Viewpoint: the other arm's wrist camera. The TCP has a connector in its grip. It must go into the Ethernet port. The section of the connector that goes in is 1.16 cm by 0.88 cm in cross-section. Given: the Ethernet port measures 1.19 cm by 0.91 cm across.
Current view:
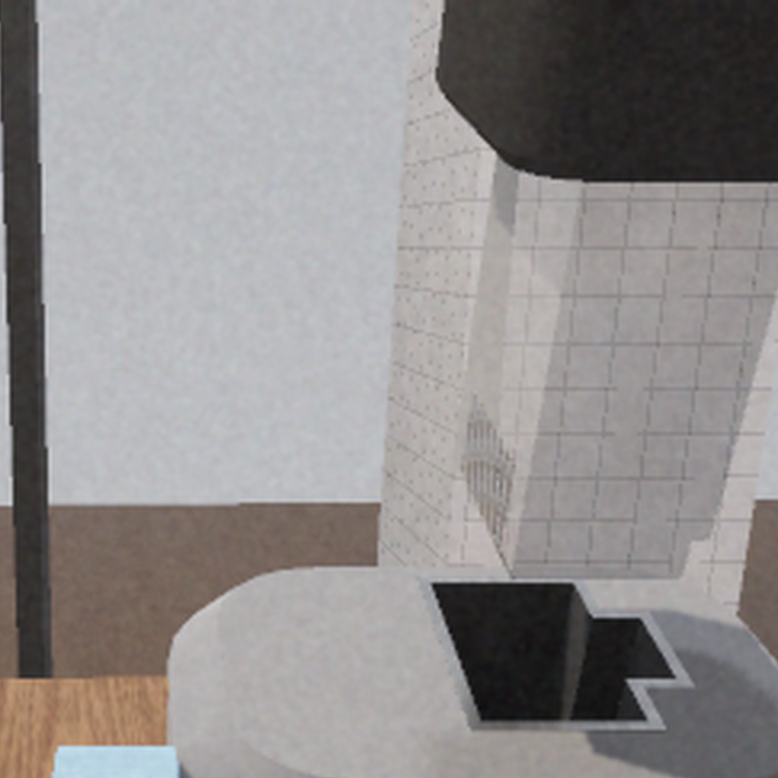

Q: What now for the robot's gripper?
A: It's lined up and straight, so guide it straight in.
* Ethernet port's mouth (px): [531, 648]
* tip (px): [557, 516]
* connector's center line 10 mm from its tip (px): [605, 272]
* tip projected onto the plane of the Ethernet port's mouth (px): [531, 648]
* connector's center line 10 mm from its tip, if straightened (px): [605, 272]
